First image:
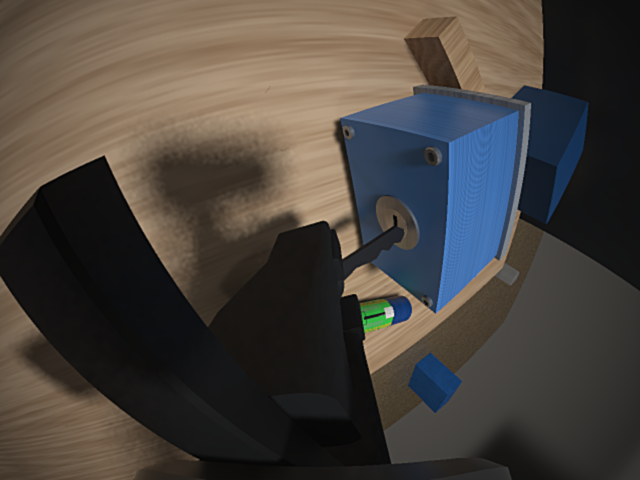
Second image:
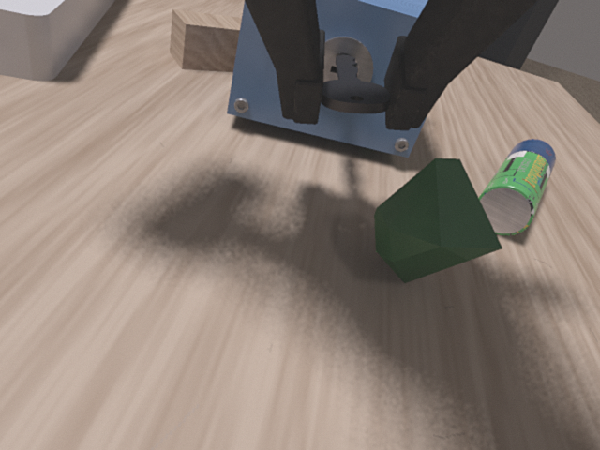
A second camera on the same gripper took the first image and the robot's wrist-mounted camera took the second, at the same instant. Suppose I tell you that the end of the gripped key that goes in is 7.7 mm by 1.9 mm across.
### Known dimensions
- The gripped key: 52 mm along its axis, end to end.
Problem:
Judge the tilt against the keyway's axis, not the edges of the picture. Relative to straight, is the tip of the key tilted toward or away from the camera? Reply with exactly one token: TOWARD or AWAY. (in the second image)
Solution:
AWAY
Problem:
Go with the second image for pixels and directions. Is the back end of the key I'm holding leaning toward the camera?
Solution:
Yes.
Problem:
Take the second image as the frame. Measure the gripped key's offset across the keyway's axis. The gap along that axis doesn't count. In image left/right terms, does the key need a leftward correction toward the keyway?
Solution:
Yes
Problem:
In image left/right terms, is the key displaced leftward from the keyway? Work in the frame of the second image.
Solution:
No
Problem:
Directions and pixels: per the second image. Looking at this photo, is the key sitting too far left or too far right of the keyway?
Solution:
It's sitting too far right.
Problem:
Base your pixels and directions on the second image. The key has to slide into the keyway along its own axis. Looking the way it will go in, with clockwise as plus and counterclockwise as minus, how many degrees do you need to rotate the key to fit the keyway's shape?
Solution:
+10°
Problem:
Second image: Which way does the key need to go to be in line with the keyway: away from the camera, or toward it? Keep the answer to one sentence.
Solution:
It needs to go away from the camera.
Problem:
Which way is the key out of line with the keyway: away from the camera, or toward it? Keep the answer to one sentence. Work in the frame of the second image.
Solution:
It is out of line toward the camera.
